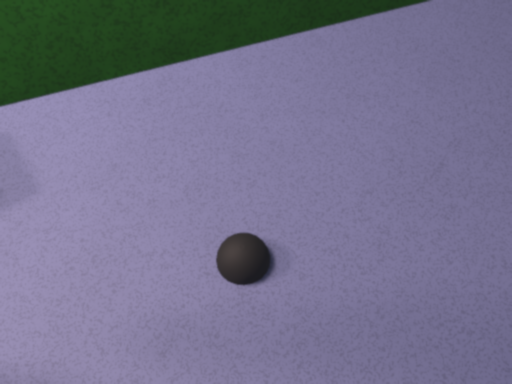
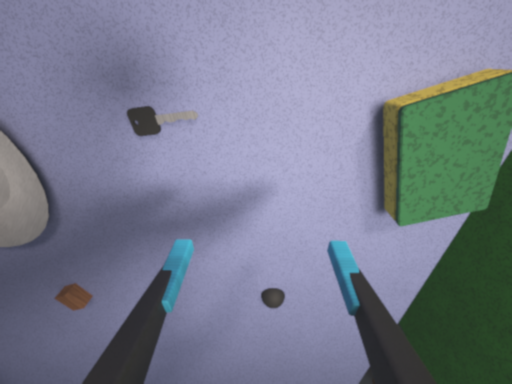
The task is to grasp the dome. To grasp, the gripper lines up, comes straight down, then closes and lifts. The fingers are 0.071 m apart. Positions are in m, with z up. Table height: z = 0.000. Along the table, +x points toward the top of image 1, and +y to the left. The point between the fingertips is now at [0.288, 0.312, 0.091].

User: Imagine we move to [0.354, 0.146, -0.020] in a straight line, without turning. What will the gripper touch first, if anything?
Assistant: The table
